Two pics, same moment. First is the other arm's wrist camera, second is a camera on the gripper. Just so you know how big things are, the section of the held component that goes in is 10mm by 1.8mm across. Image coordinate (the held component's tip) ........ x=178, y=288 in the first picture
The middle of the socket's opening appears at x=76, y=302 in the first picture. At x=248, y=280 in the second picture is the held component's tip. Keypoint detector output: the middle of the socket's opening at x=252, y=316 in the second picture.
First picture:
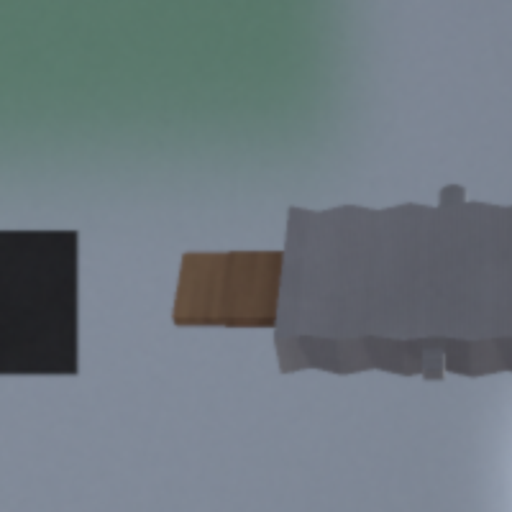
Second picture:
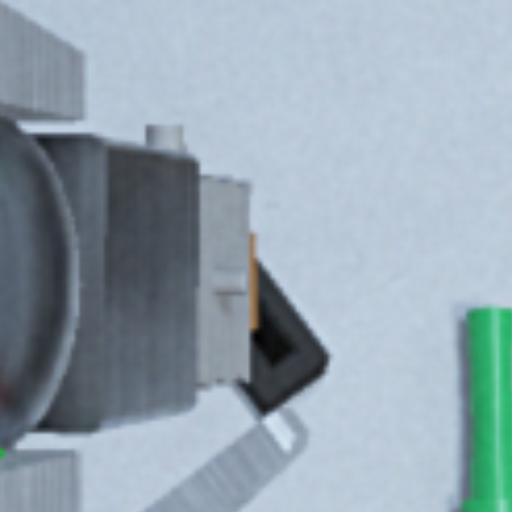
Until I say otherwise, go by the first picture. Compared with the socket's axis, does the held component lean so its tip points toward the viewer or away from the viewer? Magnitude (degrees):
away, 19°

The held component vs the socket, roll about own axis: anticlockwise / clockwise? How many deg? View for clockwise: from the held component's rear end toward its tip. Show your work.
Across its tip, its midline runs from x=173, y=320 to x=183, y=258
Matched to the socket, that would run from x=178, y=328 to x=178, y=249
So it's rolled about 38° clockwise
Answer: clockwise, 38°
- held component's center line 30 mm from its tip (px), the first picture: x=442, y=287
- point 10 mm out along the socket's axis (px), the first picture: x=160, y=302
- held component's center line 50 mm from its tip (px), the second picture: x=97, y=282
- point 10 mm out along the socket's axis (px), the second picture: x=253, y=299
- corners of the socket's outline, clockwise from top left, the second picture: x=210, y=283, x=232, y=267, x=294, y=349, x=272, y=365
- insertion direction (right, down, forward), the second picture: [0.05, 0.21, 0.98]
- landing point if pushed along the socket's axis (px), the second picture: x=247, y=302
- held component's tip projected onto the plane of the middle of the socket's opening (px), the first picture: x=76, y=289
